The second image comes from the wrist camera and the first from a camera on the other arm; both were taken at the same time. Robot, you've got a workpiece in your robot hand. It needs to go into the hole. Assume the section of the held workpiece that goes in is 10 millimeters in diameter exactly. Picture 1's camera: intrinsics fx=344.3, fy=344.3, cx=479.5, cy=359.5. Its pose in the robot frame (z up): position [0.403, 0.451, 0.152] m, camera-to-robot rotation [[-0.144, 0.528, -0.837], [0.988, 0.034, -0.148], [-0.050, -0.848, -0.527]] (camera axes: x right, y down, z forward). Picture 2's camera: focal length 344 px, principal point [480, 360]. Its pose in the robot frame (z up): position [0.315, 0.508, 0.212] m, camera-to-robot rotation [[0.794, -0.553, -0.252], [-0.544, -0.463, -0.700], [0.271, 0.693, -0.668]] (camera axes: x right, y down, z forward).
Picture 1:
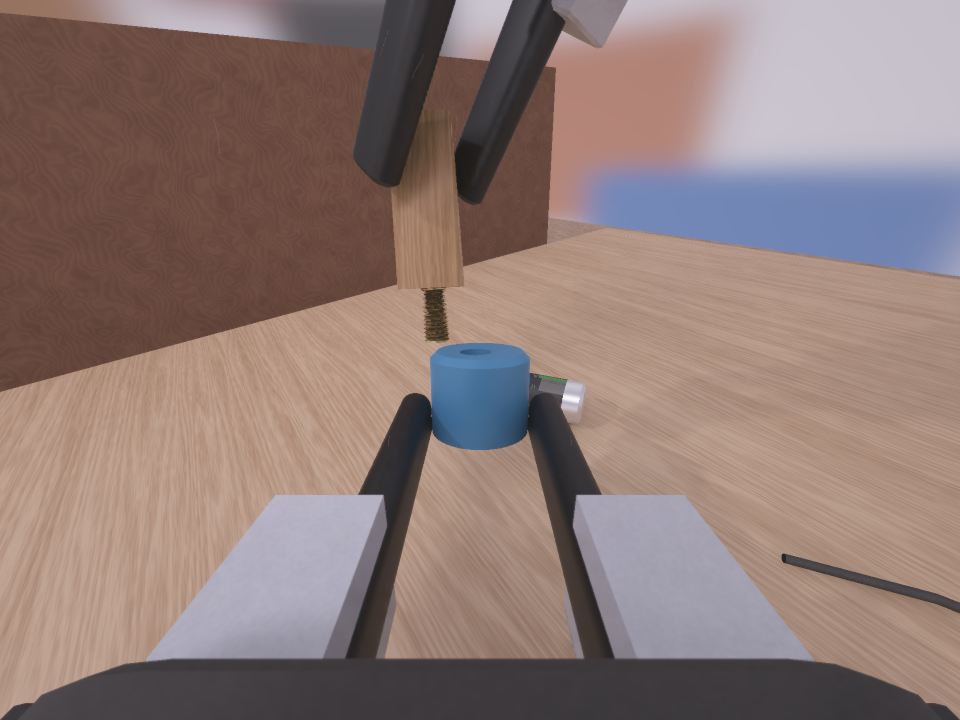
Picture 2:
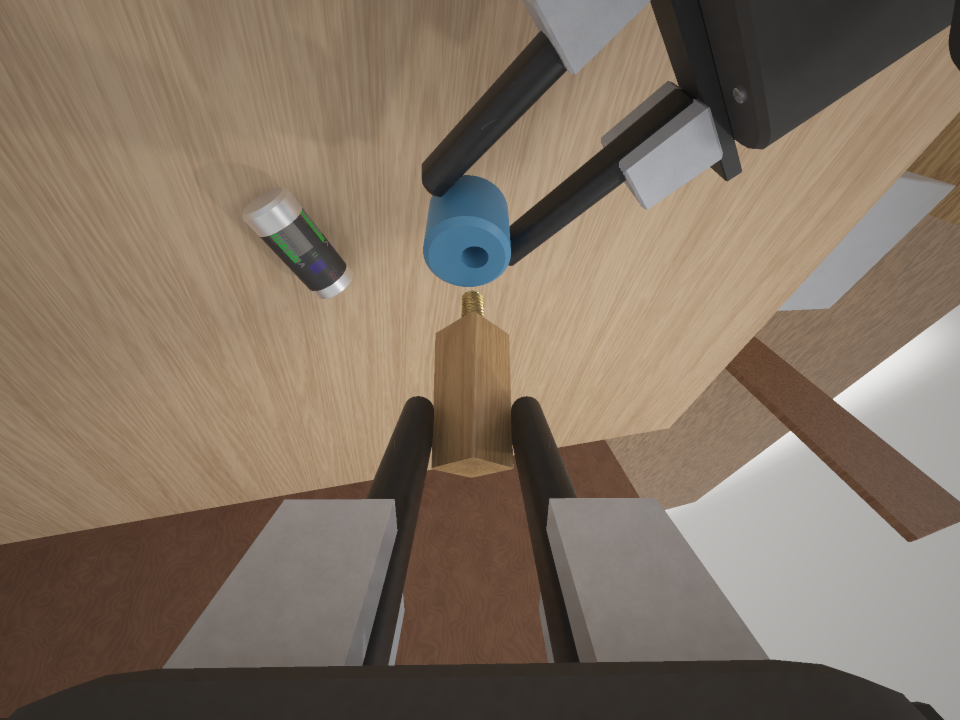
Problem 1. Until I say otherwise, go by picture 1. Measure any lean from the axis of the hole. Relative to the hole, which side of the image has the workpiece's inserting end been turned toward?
Right
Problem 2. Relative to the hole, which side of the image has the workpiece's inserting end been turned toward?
Right
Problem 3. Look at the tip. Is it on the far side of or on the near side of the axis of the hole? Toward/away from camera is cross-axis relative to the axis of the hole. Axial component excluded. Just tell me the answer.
Far side
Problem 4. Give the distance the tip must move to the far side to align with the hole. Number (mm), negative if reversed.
-16.3
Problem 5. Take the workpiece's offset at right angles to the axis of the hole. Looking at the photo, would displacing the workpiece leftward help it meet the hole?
No
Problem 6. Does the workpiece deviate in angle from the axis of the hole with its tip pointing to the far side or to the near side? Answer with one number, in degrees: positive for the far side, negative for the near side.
-1
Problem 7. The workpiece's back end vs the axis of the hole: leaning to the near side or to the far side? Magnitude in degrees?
Far side, 1°
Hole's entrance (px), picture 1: [475, 351]
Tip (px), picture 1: [437, 341]
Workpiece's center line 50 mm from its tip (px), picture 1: [427, 204]
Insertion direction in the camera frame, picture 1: [0.00, 0.97, 0.22]
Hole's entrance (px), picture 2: [474, 257]
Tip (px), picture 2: [472, 297]
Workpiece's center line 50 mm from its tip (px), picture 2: [472, 399]
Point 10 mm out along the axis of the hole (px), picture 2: [474, 275]
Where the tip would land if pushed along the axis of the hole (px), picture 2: [472, 295]
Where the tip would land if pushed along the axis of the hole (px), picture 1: [437, 344]
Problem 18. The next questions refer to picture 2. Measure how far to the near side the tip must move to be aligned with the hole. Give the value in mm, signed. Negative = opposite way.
21.5
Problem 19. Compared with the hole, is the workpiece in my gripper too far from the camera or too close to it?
It's too far from the camera.
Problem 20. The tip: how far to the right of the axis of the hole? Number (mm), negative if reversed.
-0.6
